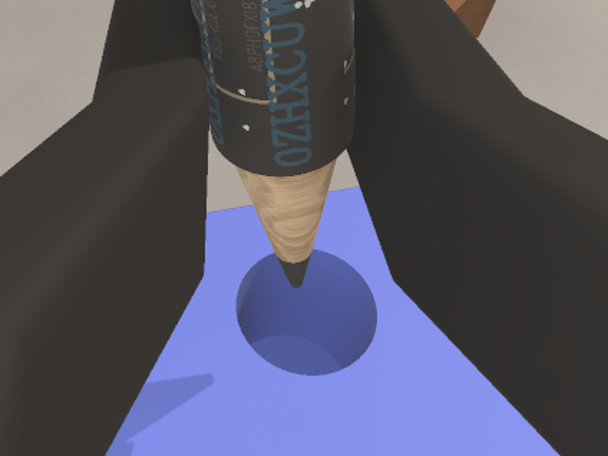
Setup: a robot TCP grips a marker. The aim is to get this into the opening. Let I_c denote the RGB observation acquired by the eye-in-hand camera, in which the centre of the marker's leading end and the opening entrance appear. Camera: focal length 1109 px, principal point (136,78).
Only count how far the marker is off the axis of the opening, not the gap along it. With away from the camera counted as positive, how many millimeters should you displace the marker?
4.3 mm

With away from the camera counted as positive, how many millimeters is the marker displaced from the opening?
-4.3 mm

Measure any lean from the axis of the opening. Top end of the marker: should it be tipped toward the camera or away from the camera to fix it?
toward

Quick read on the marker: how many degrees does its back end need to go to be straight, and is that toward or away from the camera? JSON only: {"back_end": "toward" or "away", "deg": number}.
{"back_end": "toward", "deg": 5}

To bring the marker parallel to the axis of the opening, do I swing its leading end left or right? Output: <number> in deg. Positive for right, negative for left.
-9

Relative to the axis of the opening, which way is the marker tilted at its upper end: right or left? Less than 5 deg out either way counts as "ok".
Left

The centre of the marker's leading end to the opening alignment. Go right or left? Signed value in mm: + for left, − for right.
-2.1
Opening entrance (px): (306,309)
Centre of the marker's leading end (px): (296,282)
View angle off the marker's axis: 35 deg
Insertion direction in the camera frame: [0.01, 0.63, 0.78]
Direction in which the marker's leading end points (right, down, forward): [0.15, 0.71, 0.68]
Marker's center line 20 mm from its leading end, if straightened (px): (312,203)
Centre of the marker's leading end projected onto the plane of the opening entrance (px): (286,331)
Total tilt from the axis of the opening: 11 deg
